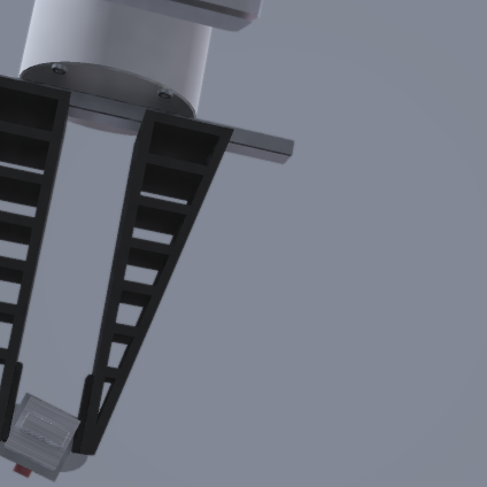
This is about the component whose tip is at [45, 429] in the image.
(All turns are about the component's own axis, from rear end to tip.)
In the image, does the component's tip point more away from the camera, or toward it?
toward

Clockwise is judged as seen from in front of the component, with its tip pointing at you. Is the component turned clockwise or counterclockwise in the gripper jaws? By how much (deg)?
17° clockwise

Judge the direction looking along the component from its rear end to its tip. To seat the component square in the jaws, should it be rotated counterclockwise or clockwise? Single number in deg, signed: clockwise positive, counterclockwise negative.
+17
